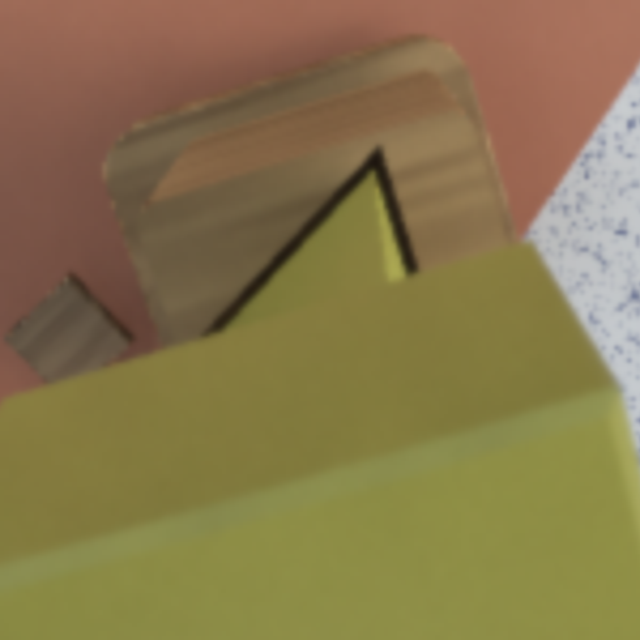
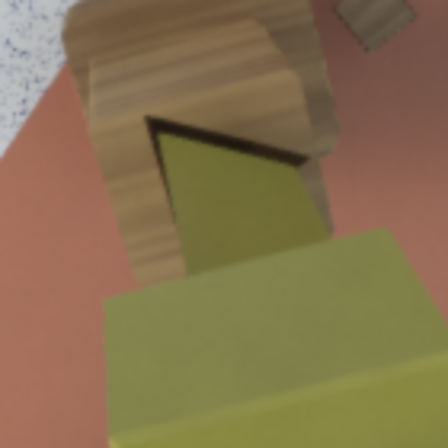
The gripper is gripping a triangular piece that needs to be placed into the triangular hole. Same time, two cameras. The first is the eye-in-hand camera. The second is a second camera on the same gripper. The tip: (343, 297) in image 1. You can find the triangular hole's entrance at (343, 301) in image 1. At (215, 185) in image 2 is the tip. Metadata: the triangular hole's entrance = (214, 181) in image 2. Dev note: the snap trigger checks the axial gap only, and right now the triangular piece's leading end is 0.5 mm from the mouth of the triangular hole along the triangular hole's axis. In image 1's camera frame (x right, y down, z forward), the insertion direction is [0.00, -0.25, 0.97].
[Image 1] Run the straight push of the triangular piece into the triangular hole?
Yes. It's lined up and straight, so guide it straight in.
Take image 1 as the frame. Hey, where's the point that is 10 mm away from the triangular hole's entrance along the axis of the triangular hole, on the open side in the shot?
(343, 320)
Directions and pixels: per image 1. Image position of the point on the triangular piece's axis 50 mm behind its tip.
(343, 415)
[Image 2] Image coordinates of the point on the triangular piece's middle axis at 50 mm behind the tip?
(244, 280)
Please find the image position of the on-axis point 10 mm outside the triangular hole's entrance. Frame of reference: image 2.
(219, 197)
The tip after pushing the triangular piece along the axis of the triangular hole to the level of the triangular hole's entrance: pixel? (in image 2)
(214, 184)
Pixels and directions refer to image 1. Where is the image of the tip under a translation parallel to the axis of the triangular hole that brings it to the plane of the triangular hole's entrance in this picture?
(343, 296)
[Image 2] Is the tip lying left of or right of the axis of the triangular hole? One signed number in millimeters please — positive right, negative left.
-0.2
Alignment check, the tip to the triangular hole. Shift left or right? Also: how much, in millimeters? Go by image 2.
Right, 0.2 mm
